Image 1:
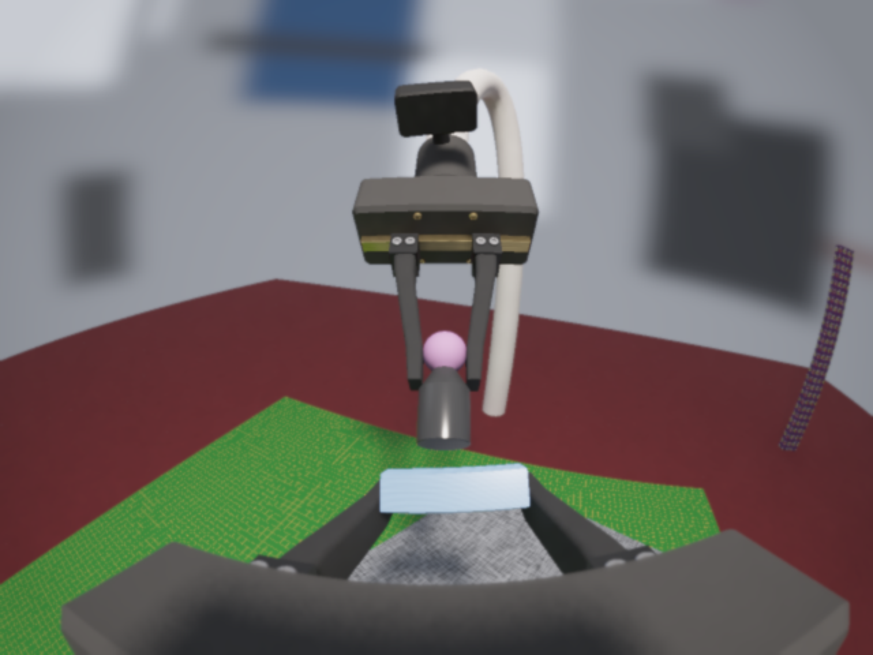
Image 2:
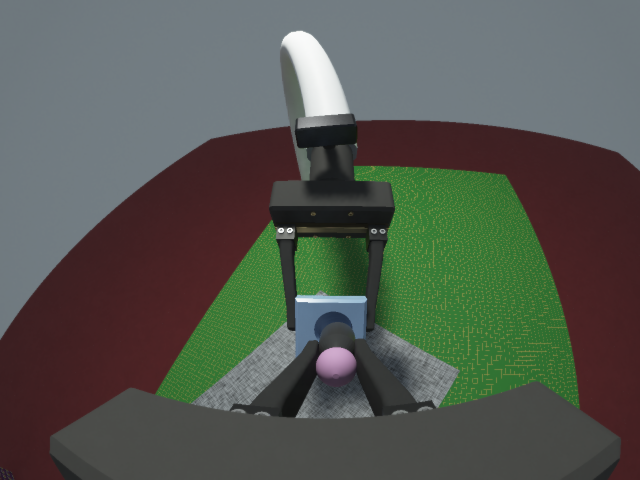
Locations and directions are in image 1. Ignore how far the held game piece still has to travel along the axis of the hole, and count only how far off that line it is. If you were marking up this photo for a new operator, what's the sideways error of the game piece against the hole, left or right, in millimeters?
Left, 2.9 mm

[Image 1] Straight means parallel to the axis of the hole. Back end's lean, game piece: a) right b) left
a

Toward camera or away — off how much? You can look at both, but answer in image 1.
2.1 mm away from the camera.

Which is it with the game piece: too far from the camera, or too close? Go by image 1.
Too far from the camera, 2.1 mm.

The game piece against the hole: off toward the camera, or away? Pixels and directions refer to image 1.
away
